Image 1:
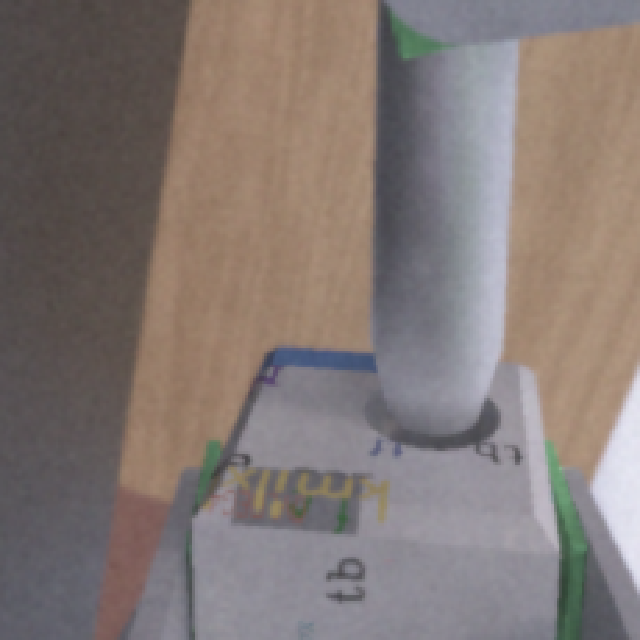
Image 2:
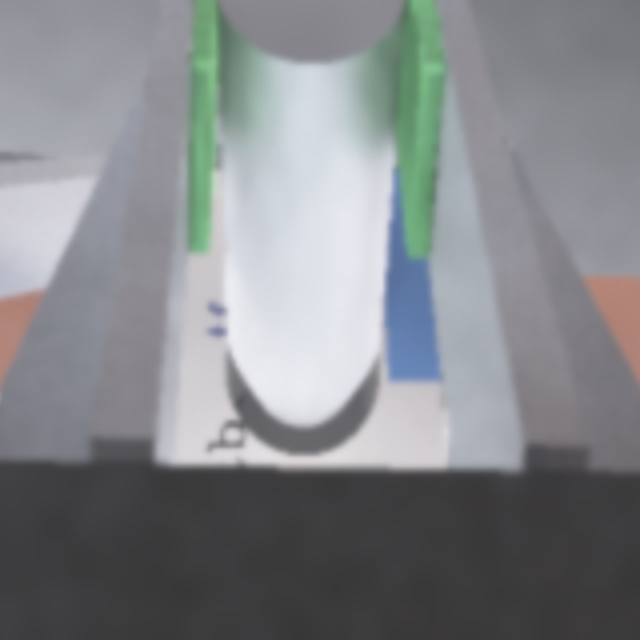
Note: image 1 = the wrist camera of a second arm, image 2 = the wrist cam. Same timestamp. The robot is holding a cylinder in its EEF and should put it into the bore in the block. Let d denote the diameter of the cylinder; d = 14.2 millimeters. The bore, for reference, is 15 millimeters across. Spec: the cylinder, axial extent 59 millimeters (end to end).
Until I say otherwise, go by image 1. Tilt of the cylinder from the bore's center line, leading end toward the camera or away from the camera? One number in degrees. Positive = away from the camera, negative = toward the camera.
0

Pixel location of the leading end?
[433, 411]

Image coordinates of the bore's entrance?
[431, 412]

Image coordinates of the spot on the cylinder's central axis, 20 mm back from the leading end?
[439, 237]

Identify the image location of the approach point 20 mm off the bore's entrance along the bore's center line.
[438, 238]

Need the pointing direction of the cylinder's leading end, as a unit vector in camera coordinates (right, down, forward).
[-0.01, 0.98, 0.22]

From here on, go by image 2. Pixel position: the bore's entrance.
[302, 367]

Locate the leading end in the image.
[302, 368]

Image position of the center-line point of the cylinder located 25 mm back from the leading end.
[305, 226]

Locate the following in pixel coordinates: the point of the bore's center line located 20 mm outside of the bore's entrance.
[305, 257]

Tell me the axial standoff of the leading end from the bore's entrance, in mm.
0

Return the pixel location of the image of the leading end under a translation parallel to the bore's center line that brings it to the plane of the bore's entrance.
[302, 369]

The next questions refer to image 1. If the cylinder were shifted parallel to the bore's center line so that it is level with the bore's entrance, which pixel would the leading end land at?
[433, 412]
